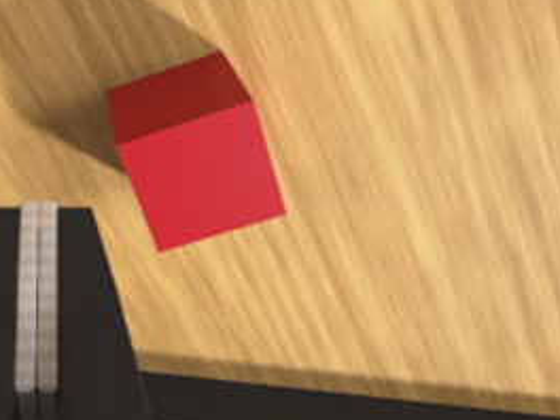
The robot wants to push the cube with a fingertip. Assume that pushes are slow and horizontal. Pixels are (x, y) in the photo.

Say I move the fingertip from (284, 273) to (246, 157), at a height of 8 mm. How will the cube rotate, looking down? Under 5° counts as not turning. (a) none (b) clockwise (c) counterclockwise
c
